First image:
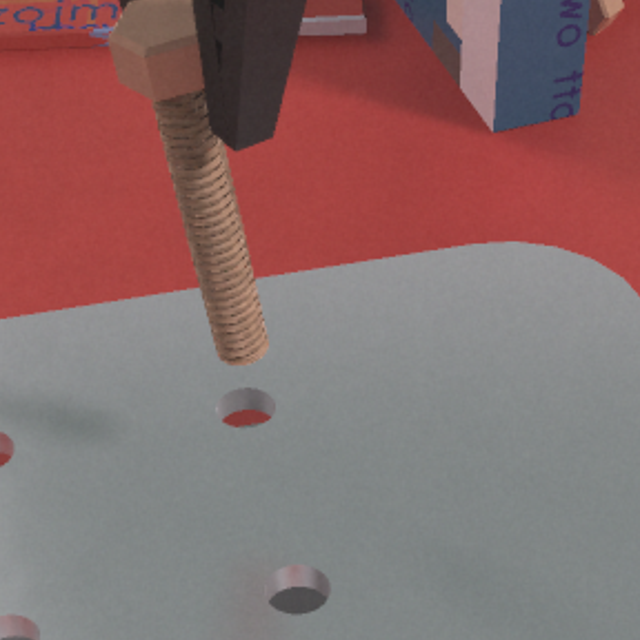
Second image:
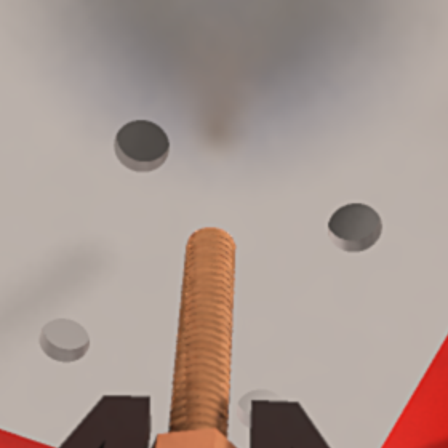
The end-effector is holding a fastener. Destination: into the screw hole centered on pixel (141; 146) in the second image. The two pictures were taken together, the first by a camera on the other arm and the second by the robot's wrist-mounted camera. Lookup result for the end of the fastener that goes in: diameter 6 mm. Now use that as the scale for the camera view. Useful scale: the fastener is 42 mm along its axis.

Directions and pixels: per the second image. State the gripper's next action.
Tilt the fastener's tail end 8 degrees to the near side, pivoting on its tip. Shift the fastener 10.2 mm left and 3.9 mm to the near side. Then push it straight in.
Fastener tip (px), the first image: x=243, y=348
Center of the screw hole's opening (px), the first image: x=245, y=407
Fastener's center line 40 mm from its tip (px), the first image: x=168, y=39
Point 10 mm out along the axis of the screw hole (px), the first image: x=241, y=344
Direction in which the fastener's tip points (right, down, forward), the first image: [0.18, 0.64, 0.74]
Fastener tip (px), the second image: x=210, y=246
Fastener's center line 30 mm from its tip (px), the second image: x=199, y=416
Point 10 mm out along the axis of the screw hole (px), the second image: x=135, y=176
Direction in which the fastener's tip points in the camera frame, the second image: [0.05, -0.60, 0.80]
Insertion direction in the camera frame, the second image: [0.04, -0.48, 0.87]
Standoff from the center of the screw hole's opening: 18.5 mm
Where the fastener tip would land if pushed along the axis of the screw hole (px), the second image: x=214, y=184
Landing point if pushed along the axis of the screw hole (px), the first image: x=251, y=469
